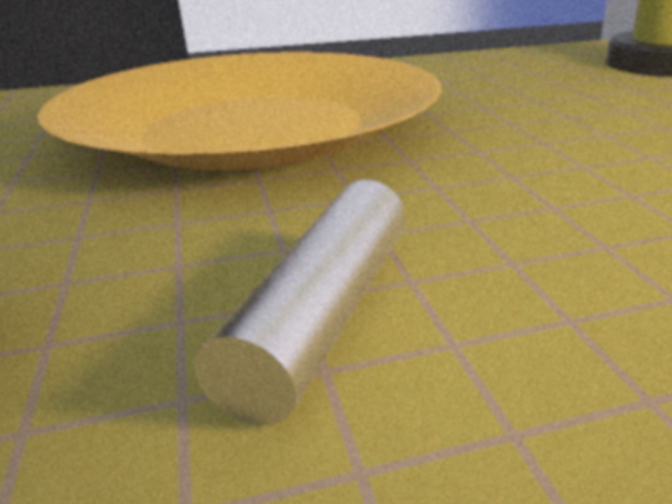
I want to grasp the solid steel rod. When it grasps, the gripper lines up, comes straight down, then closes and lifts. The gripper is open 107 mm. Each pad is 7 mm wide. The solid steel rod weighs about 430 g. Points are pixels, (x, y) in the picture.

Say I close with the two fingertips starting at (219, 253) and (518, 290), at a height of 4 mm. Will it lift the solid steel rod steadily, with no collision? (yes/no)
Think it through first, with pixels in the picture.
Way in: clear.
The fingers overlap it by 22 mm from their tips.
Width at the pads: 26 mm
Once gripped, the pads press on it head-on.
Weight: about 430 g
Center of mass: (321, 280), 24 mm horizontally from the middle of where it's gripped
The pads can hold that.
Answer: yes
